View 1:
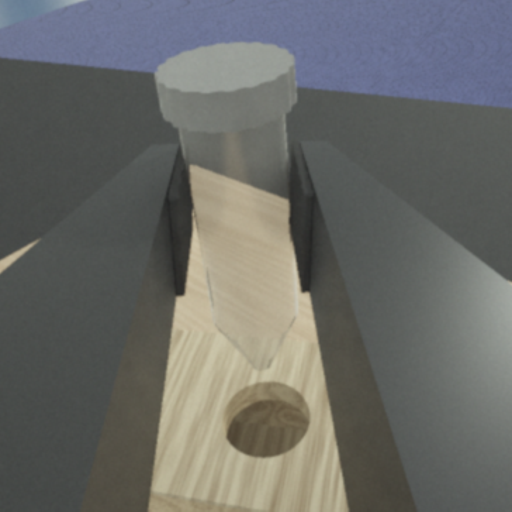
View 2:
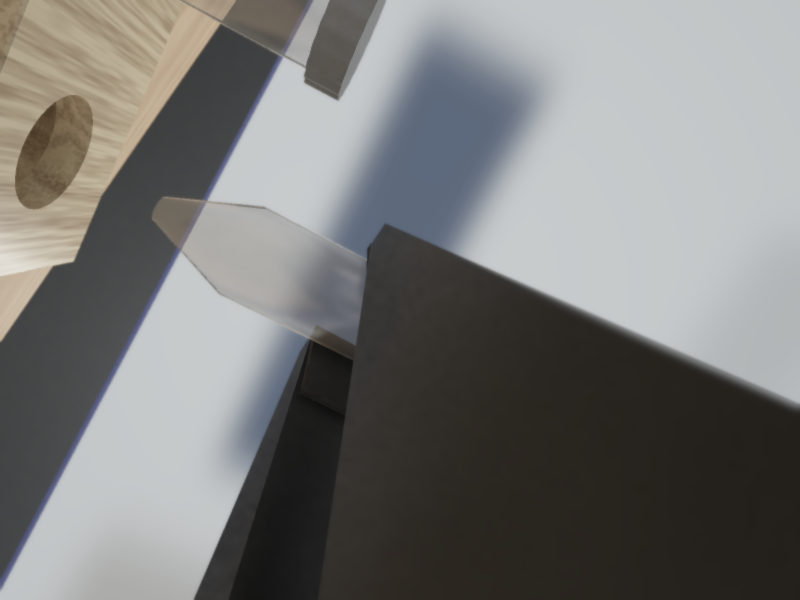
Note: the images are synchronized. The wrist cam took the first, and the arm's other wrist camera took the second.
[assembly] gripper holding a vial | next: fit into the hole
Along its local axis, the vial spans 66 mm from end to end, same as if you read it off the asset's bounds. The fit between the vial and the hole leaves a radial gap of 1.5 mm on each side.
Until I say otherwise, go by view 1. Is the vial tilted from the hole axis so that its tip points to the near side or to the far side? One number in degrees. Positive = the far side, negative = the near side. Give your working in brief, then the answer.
If it were straight, the vial would be seen about 43° from end-on
It's seen about 41° from end-on
Its back end leans 43 - 41 = 2° to the near side, so its tip points to the far side
=> +2

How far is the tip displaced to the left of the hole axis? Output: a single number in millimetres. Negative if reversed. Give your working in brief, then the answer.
Tip at [261, 362], hole at [265, 417]
Gap along the axis ≈ 17.7 mm
Pushed straight in, it lands at [270, 418]
Its miss has a component of 3.9 px right
Scale that way ≈ 4.44 px/mm
Offset = 3.9 / 4.44 = 0.9 mm
=> -0.9

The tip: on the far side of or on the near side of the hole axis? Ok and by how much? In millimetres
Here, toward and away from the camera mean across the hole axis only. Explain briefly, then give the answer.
View 1: tip at [261, 362], hole at [265, 417]
View 2: tip at [158, 208], hole at [57, 153]
Let g be the gap along the axis, d the offset away from view 1's camera, and s the offset to the right in view 1
s ≈ 0.9 mm
In view 1 it looks 10.5 mm out along the axis: 0.62 g + 0.79 d = 10.5
In view 2 it looks 16.1 mm out along the axis: 0.91 g + 0.37 d + 0.19 s = 16.1
Solving: g = 17.8 mm, d = -0.7 mm
=> 0.7 mm to the near side

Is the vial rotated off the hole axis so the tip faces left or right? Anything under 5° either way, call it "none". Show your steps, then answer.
Tip at [261, 362]
50 mm back along its center line: [235, 154]
If it were straight, that would be at [230, 150]
The difference has a component of 4.8 px right
At about 6.01 px/mm, that's 4.8 / 6.01 = 0.8 mm
Its back end leans asin(0.8 / 50) = 1° that way, so its tip points left
=> none

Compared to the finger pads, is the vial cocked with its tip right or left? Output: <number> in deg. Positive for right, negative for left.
+5
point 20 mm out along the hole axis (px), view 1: [256, 353]
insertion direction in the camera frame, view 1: [0.11, 0.87, 0.48]
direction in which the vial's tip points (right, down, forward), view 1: [0.09, 0.85, 0.51]
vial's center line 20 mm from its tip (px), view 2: [268, 263]
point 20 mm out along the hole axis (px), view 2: [175, 209]
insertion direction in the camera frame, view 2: [-0.89, -0.42, -0.17]
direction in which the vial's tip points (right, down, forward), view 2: [-0.88, -0.45, -0.14]
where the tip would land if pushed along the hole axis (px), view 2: [54, 158]

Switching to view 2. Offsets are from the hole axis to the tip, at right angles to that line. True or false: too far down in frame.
True

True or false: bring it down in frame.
False

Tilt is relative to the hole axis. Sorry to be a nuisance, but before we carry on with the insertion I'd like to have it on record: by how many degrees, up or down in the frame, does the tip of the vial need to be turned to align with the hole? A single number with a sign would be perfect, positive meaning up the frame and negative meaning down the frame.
-2°
